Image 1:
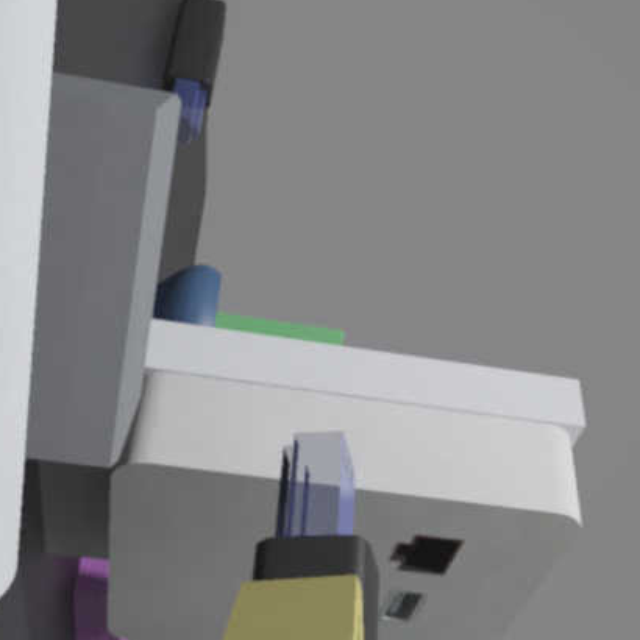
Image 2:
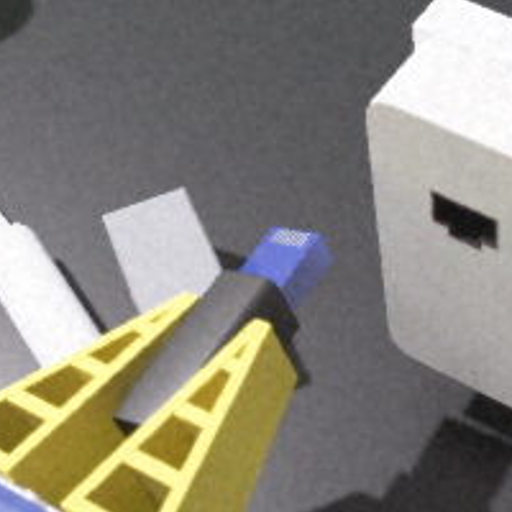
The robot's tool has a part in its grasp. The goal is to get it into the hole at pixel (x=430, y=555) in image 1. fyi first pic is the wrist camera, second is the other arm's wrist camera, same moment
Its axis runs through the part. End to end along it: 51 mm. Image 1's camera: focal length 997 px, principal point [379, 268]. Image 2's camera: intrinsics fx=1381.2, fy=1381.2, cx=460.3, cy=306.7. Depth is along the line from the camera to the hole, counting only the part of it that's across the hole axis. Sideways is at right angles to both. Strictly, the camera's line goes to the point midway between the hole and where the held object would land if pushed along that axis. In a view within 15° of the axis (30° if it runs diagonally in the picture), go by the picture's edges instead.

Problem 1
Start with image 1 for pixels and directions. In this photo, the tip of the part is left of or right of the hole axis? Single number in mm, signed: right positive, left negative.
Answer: -16.1
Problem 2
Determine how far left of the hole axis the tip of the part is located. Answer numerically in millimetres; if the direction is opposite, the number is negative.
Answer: +16.1
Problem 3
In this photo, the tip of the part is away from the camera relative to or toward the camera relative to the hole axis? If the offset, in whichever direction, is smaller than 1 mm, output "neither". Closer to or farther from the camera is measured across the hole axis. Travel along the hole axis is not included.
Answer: Toward
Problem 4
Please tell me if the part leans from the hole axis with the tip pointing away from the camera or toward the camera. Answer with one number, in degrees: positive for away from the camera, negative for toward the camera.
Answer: -3.7
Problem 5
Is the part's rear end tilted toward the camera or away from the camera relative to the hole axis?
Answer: Away
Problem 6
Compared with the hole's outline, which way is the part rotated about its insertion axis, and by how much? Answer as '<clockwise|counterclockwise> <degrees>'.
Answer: counterclockwise 19.0
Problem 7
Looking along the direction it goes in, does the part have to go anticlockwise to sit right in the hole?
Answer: No
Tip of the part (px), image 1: [326, 451]
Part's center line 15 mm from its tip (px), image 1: [319, 555]
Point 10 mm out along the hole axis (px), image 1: [431, 612]
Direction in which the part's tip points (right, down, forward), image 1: [0.02, -0.78, 0.62]
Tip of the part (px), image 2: [303, 241]
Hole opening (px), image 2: [464, 220]
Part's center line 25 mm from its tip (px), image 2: [232, 337]
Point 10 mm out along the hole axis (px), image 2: [433, 260]
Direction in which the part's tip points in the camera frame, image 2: [0.46, -0.72, 0.51]
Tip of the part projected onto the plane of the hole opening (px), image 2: [314, 228]
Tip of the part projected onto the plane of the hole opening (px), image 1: [327, 427]
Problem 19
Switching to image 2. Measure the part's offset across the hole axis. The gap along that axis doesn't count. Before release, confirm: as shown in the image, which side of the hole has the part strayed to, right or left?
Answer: Left
